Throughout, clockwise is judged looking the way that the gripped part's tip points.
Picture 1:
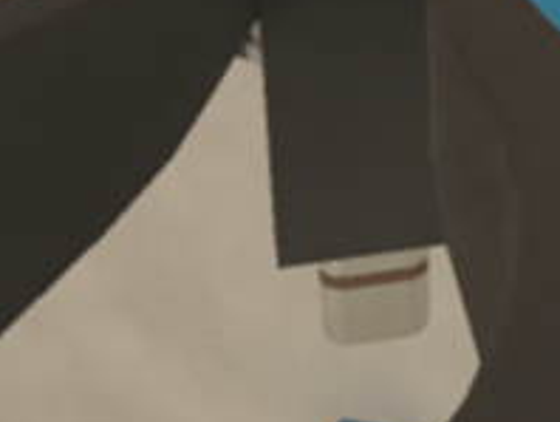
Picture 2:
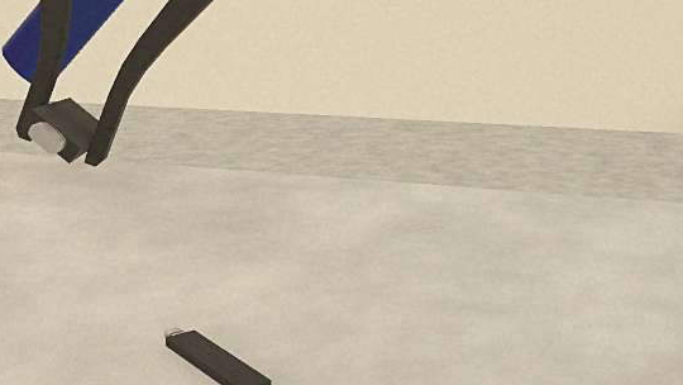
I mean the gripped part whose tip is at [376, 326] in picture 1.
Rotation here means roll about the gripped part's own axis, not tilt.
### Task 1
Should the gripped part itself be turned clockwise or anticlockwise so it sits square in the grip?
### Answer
clockwise

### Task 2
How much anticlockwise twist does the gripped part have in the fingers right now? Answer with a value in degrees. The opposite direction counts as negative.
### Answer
18

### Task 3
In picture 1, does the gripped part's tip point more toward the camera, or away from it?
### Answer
away
